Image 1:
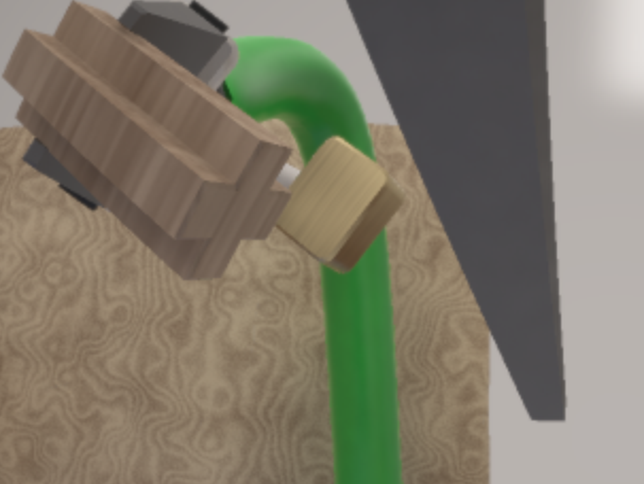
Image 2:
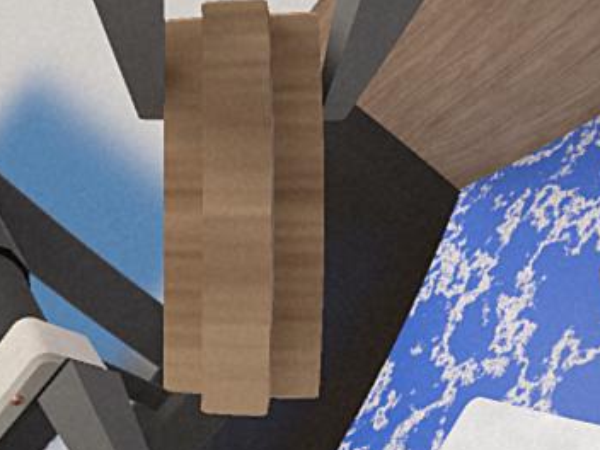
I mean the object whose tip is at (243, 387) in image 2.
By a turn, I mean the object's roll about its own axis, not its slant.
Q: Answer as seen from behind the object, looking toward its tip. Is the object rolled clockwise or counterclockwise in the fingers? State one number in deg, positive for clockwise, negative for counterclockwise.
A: 13

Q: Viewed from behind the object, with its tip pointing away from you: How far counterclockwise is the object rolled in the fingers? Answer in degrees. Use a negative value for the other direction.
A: -13

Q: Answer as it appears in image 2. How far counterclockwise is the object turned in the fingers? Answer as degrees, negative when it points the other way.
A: -13
